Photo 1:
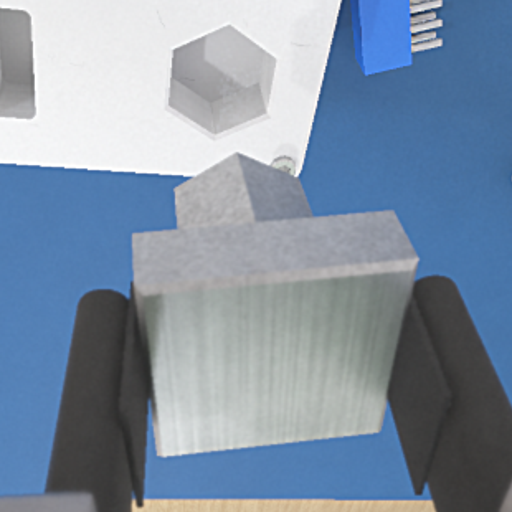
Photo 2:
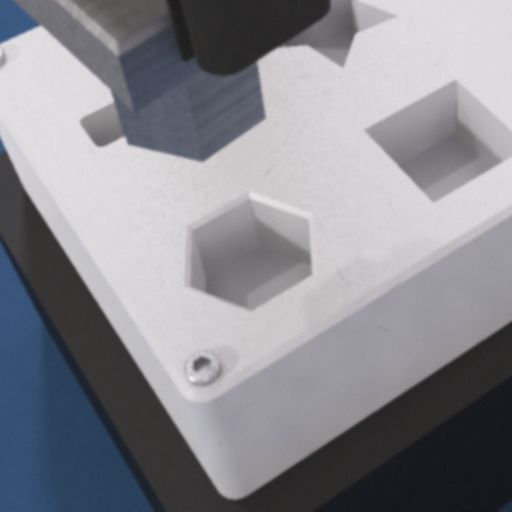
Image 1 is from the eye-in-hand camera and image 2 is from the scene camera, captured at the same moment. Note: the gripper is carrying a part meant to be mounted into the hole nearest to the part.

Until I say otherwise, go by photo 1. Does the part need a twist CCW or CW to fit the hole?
It needs an 8° twist CW.
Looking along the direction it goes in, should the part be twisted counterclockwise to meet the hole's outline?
No.
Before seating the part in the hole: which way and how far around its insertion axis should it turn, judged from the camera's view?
clockwise 8°
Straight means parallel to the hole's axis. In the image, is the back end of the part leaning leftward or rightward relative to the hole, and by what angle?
Rightward, 3°
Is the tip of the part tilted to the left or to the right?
The tip is tilted to the left.
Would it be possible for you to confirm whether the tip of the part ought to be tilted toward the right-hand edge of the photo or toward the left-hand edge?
It ought to be tilted toward the right-hand edge.
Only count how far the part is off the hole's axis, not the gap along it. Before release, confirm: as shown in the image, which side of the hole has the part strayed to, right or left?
Left
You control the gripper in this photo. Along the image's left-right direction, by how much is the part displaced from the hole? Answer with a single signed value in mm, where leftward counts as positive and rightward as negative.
+1.0 mm
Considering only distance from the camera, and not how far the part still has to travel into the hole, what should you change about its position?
Move it closer to the camera
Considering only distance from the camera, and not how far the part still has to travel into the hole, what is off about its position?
It is too far from the camera
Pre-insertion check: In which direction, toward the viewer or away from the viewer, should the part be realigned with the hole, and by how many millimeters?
Toward the viewer, 4.1 mm
